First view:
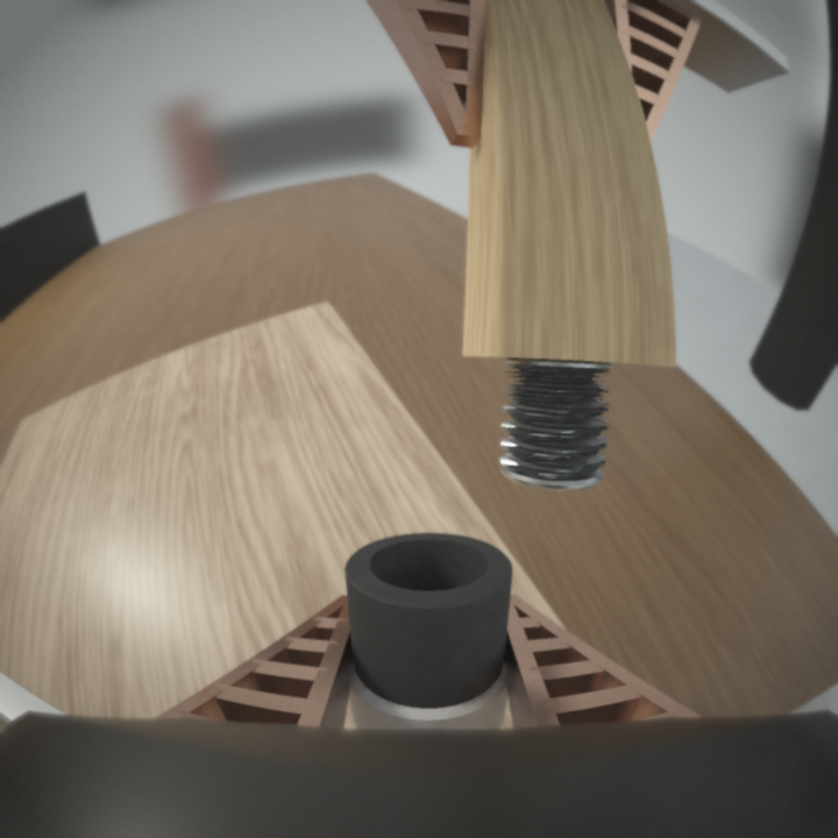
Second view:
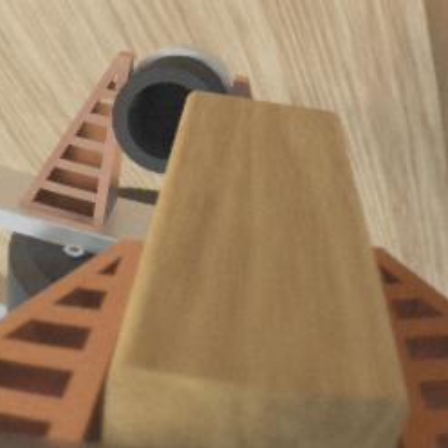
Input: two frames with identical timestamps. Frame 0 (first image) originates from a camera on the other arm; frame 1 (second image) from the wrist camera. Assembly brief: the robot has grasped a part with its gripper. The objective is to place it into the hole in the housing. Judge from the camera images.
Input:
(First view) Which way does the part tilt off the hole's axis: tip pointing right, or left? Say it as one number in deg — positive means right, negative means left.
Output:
-1

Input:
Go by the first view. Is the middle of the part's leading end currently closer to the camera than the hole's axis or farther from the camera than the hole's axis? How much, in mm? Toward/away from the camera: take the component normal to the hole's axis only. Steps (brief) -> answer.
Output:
The first view: tip at [551, 474], hole at [428, 561]
The second view: tip at [253, 139], hole at [166, 121]
Let g be the gap along the axis, d the offset away from the first view's camera, and s the offset to the right in the first view
s ≈ 17.4 mm
In the first view it looks 12.1 mm out along the axis: 0.9 g + 0.43 d - 0.07 s = 12.1
In the second view it looks -5.9 mm out along the axis: 0.27 g - 0.94 d - 0.2 s = -5.9
Solving: g = 11.9 mm, d = 6.0 mm
=> 6.0 mm farther

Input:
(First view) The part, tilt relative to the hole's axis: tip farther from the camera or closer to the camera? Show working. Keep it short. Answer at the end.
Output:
If it were straight, the part would be seen about 77° from end-on
It's seen about 74° from end-on
Its tail end leans 77 - 74 = 3° closer to the camera, so its tip points farther from the camera
=> Farther
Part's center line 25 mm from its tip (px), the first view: [559, 301]
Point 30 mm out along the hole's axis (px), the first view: [428, 346]
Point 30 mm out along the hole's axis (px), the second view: [139, 163]
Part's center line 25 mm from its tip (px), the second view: [252, 192]
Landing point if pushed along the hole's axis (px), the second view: [254, 125]
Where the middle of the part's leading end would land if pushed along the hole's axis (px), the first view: [546, 549]
